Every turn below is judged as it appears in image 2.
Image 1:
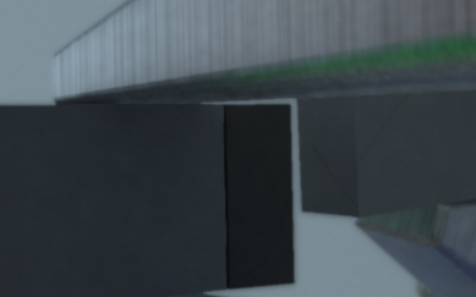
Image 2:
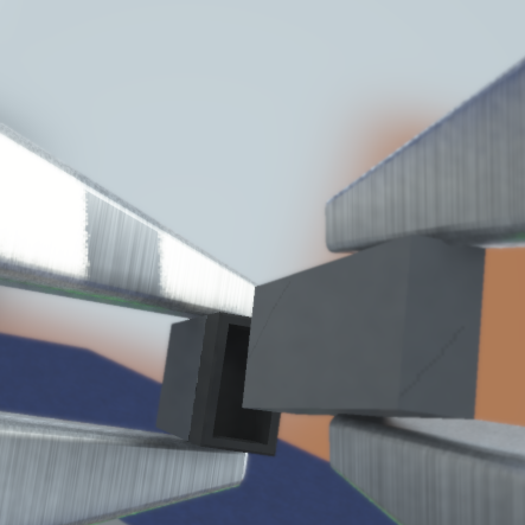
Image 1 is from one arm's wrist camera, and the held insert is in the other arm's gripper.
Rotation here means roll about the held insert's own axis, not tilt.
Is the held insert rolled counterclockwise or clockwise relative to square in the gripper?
clockwise

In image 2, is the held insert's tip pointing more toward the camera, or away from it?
away
